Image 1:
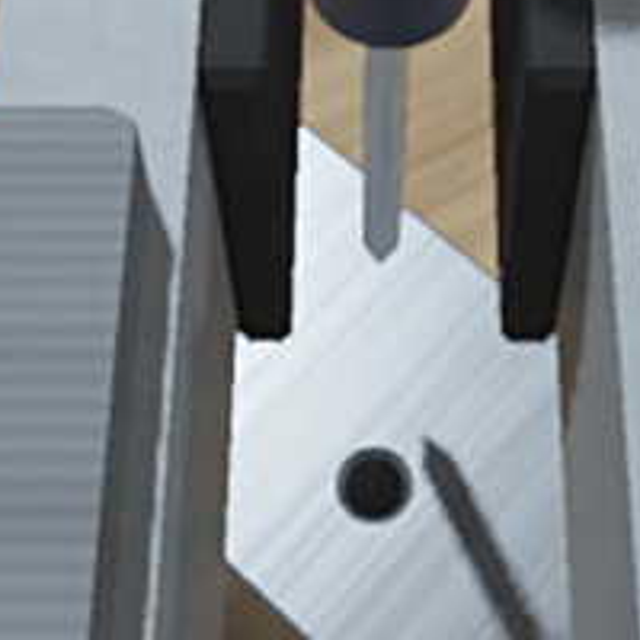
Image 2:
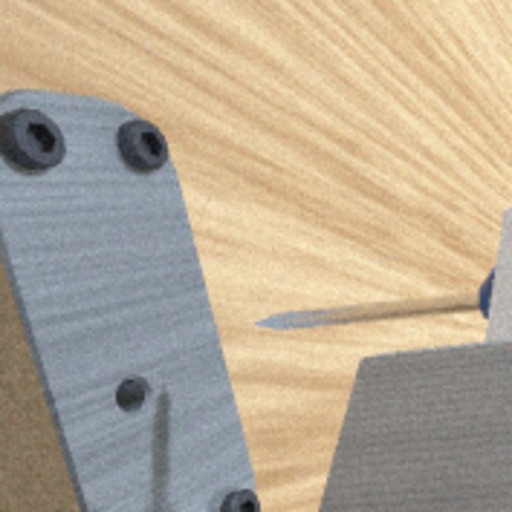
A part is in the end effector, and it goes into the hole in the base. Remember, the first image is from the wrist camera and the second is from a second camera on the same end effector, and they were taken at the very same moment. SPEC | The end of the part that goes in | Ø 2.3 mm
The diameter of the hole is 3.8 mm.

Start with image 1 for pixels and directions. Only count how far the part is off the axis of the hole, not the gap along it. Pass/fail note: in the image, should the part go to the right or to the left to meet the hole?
To the left

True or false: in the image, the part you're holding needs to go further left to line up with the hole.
True

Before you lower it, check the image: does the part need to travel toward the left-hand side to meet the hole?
Yes

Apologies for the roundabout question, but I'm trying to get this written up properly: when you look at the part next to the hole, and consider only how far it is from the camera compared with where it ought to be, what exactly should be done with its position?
Move it closer to the camera

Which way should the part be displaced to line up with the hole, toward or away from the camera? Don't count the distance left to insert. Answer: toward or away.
toward
